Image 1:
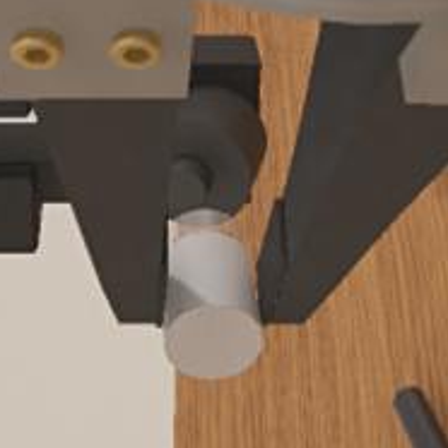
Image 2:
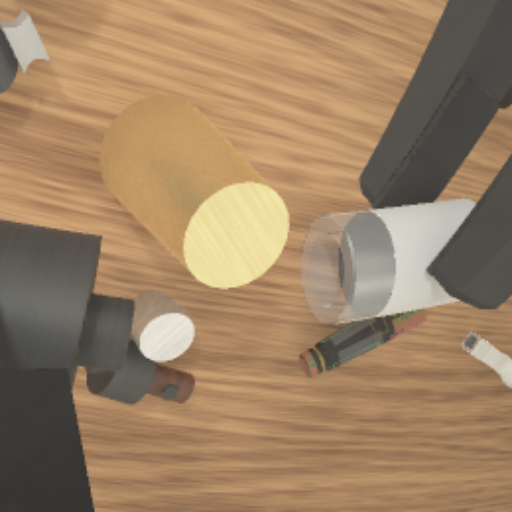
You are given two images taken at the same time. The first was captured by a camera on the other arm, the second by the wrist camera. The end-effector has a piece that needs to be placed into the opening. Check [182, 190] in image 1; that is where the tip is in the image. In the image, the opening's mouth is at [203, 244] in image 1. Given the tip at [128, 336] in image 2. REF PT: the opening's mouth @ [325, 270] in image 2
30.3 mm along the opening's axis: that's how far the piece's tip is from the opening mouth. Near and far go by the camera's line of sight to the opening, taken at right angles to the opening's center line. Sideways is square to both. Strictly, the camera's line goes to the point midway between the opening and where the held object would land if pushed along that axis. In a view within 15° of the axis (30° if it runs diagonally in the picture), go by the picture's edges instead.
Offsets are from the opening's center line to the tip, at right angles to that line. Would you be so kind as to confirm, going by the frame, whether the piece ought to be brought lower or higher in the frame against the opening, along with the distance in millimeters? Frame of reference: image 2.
Higher, 7 mm
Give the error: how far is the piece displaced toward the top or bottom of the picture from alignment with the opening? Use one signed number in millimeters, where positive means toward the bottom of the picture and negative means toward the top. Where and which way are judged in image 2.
+7 mm
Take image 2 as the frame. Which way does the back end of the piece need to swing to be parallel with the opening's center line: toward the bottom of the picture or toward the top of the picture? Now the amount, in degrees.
12° down
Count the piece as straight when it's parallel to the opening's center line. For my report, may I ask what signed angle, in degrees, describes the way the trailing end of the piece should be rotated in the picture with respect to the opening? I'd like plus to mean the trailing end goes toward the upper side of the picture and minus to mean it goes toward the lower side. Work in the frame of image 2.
-12°
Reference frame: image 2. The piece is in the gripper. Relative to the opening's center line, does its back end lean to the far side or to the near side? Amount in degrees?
14° to the far side
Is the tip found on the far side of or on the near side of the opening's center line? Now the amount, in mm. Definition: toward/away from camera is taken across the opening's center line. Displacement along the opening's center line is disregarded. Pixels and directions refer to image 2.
4 mm to the far side
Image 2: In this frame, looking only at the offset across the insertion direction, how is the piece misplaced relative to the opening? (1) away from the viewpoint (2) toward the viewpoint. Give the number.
1
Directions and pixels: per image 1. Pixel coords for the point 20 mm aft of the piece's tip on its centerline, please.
[204, 145]
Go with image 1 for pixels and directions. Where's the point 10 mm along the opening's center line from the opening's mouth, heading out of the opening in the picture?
[199, 214]
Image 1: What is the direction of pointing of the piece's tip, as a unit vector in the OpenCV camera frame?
[-0.31, 0.58, -0.75]
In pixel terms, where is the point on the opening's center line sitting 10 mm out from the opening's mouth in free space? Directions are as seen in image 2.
[266, 276]
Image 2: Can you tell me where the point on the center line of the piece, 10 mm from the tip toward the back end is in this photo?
[59, 325]
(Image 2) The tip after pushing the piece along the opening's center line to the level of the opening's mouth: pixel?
[316, 317]
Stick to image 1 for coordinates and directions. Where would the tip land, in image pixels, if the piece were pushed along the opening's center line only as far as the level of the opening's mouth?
[190, 276]
